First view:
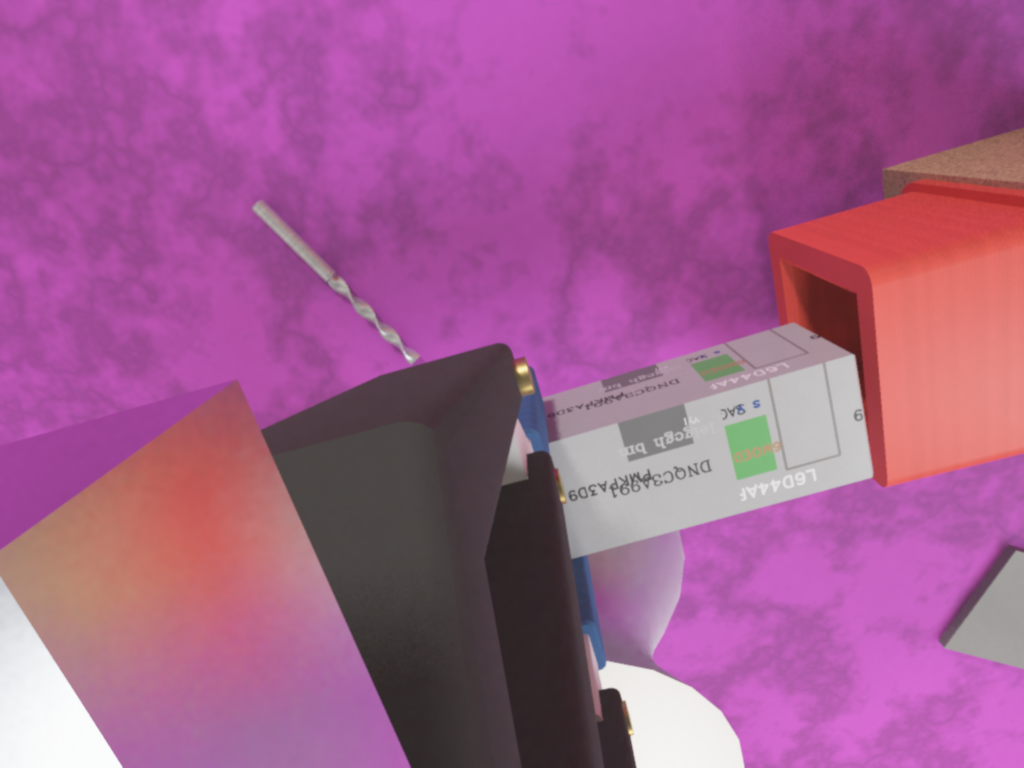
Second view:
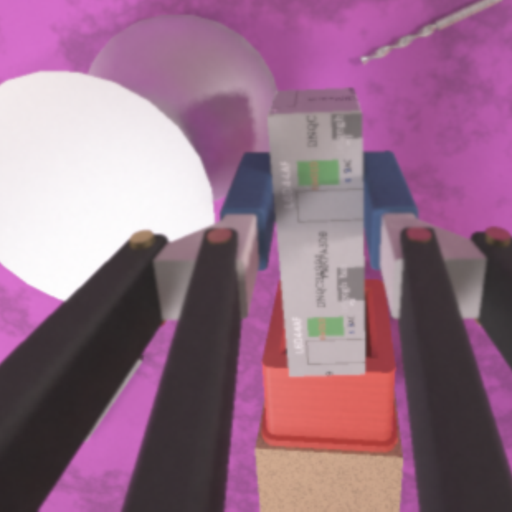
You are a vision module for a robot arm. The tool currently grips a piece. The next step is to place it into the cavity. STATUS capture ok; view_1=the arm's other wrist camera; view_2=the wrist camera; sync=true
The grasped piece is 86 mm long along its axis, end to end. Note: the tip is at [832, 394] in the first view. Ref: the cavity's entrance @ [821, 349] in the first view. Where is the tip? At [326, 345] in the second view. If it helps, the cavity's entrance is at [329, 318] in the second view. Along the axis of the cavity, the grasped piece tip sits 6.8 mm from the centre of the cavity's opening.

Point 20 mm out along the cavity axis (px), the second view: [329, 274]
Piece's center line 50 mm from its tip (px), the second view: [320, 215]
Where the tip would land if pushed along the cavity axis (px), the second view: [326, 360]
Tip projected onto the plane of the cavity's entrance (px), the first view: [869, 384]
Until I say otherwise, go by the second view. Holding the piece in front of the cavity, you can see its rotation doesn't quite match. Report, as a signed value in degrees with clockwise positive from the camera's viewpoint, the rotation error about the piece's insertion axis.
-4 degrees
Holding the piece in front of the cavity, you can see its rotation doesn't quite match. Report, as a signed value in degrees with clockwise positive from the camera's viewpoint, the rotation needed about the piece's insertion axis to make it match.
+4 degrees
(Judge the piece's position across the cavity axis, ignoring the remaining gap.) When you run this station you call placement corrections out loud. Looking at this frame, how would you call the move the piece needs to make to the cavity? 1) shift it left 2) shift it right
2
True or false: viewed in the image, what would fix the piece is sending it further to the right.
True
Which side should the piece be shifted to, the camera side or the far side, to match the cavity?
The far side, 19.0 mm.
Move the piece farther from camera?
Yes
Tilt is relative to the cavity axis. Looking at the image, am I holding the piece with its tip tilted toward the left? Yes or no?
No
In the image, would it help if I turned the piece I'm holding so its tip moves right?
No
